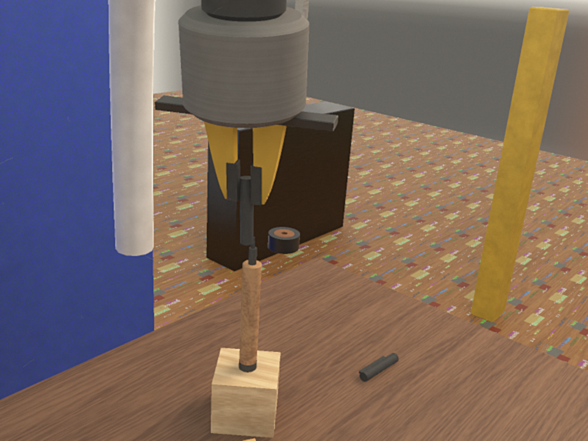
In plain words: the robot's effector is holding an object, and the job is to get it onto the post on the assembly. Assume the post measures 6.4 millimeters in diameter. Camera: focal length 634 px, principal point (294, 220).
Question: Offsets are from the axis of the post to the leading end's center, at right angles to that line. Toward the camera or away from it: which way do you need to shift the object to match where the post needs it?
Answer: Away
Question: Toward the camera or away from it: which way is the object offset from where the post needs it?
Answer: Toward
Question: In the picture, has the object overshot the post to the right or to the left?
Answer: It has overshot to the left.
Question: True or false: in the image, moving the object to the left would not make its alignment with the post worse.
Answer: False
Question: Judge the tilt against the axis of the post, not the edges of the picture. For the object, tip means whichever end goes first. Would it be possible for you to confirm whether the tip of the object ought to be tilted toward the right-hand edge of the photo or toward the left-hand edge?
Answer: It ought to be tilted toward the left-hand edge.
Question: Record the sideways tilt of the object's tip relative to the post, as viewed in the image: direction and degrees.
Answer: Right, 2°
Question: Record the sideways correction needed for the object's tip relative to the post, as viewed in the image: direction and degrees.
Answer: Left, 2°
